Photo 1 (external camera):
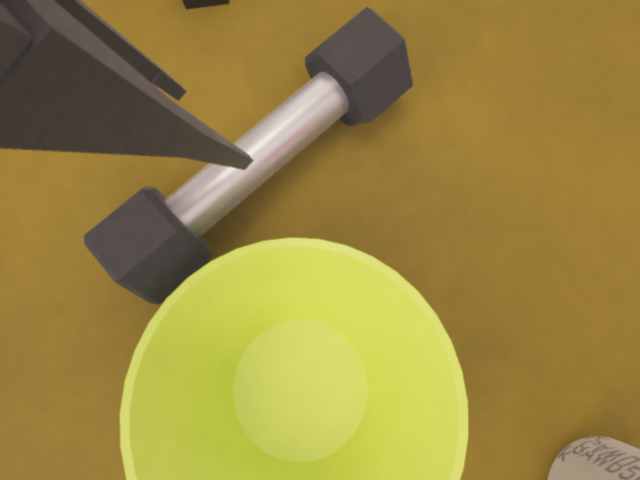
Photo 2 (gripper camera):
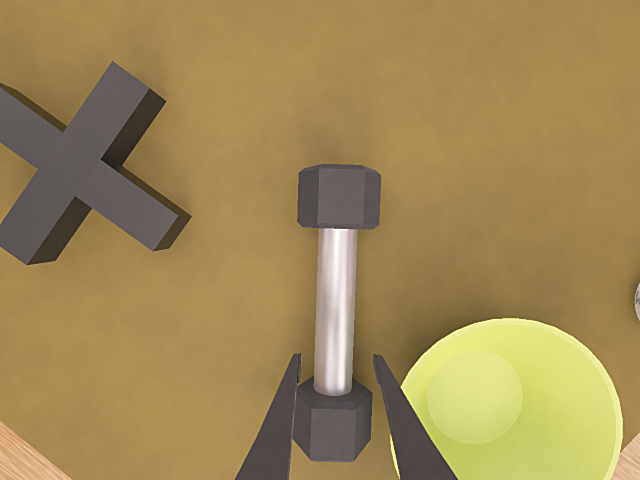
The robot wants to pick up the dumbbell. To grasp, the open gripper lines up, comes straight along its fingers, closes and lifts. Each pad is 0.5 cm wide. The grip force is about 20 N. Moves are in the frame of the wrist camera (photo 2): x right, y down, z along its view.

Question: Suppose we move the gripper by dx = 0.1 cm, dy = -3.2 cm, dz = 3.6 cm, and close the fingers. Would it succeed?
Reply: No.

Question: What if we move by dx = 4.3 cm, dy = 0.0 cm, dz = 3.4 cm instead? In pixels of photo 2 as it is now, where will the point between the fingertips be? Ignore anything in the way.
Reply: (405, 339)

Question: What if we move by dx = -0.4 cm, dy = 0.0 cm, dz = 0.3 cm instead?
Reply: (329, 355)

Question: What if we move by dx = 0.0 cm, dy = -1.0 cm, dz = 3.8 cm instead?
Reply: (334, 320)

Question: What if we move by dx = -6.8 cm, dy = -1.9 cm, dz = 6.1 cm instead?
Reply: (230, 300)

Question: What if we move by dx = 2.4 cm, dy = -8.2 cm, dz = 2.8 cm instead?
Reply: (376, 201)

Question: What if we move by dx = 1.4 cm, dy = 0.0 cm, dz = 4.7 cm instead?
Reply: (355, 333)
